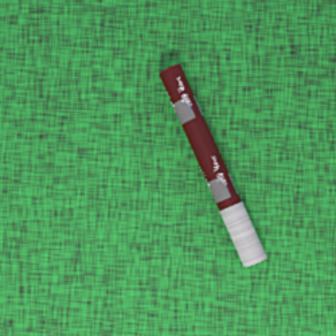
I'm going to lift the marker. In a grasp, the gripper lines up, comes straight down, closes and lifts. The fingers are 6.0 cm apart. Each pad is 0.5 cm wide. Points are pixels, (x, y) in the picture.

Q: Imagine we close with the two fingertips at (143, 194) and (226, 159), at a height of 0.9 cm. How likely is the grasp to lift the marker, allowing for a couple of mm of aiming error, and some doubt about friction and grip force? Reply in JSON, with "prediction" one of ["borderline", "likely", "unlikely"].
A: {"prediction": "borderline"}
